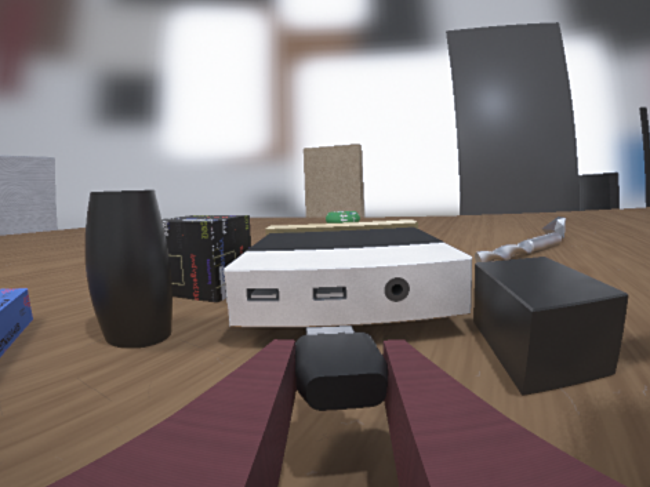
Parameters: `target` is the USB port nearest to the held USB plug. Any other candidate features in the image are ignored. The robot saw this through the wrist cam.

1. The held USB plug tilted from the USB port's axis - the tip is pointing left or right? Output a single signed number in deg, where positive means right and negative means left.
-6

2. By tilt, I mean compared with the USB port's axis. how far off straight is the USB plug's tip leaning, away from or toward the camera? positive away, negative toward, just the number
+3°

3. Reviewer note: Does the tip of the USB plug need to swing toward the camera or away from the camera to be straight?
The tip needs to swing 3° toward the camera.

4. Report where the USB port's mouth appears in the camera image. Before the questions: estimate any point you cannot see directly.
[329, 293]

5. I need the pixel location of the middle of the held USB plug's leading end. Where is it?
[329, 334]

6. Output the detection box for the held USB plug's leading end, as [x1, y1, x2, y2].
[306, 325, 351, 342]

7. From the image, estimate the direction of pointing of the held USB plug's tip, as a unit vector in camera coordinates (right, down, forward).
[-0.13, 0.06, 0.99]

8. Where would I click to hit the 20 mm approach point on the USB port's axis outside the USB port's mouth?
[329, 311]

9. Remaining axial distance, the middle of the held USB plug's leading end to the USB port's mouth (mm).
38.3 mm

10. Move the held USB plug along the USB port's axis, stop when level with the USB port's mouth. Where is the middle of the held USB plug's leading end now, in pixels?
[330, 294]
